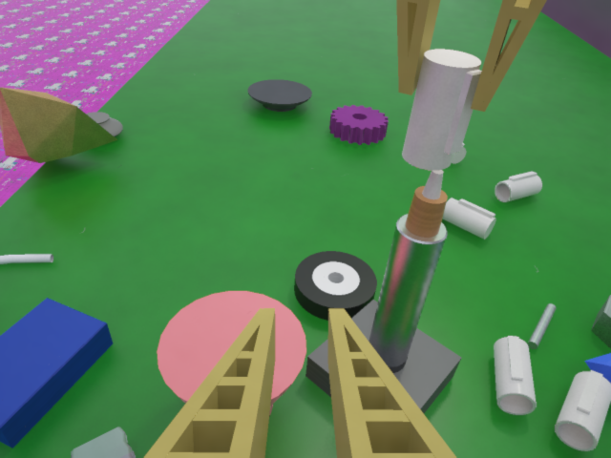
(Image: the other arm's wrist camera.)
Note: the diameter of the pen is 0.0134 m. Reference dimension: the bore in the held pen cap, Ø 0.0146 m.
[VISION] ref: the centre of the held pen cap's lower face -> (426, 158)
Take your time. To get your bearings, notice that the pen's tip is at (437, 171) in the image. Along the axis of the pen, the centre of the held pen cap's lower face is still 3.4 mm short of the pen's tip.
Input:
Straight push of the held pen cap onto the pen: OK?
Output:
Not yet. Move the held pen cap 5 mm to the right and 1 mm nearer to the camera. Then slide it straight on.
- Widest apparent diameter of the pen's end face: 11 px
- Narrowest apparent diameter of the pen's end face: 5 px
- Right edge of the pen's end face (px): (443, 172)
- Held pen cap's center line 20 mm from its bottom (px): (440, 105)
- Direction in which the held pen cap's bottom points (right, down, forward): [-0.07, 0.79, 0.61]
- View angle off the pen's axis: 61.9°
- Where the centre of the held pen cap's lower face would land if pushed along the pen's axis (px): (424, 166)
